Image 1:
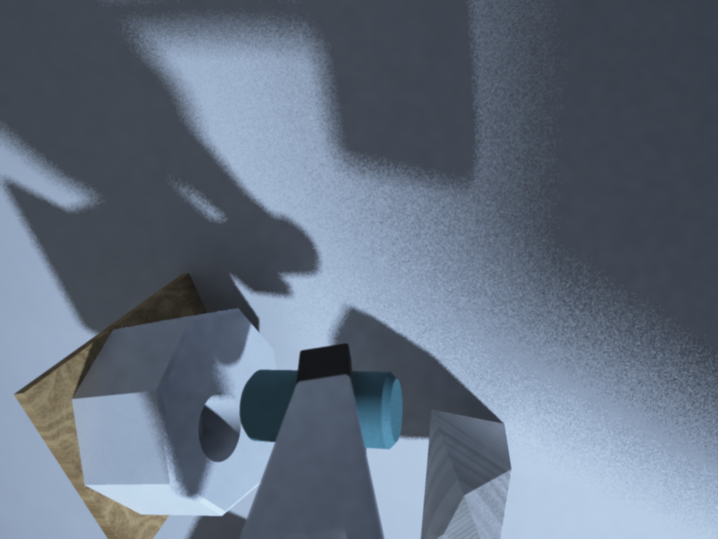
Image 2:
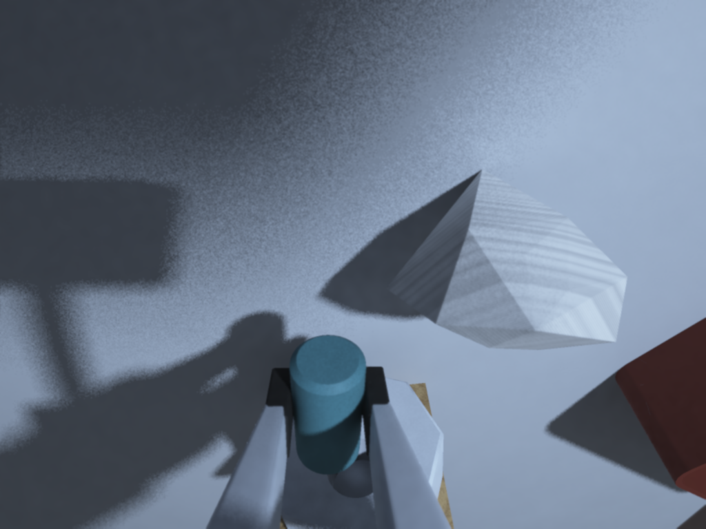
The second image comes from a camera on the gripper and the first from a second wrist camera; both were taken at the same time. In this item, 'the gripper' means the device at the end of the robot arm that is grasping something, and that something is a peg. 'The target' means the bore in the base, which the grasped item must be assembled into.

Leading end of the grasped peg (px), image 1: (253, 404)
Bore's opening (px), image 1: (221, 426)
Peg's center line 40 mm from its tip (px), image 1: (377, 409)
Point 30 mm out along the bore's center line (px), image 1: (300, 421)
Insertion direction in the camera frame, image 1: [-0.92, 0.17, 0.35]
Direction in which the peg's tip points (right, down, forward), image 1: [-0.96, 0.04, 0.28]
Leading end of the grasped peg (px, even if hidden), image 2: (328, 446)
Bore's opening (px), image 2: (356, 466)
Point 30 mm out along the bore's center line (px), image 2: (346, 422)
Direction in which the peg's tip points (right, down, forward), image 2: [-0.03, 0.78, 0.62]
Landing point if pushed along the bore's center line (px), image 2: (334, 469)
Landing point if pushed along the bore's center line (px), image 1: (211, 407)
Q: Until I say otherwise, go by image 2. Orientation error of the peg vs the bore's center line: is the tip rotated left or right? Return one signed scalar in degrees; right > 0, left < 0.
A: -8
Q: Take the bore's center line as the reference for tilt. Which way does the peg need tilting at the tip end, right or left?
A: Right
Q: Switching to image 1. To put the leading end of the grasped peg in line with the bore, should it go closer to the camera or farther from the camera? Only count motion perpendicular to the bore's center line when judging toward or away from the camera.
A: Farther
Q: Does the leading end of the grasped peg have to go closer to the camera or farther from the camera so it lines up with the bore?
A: Farther
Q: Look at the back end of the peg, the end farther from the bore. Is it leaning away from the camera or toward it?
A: Away
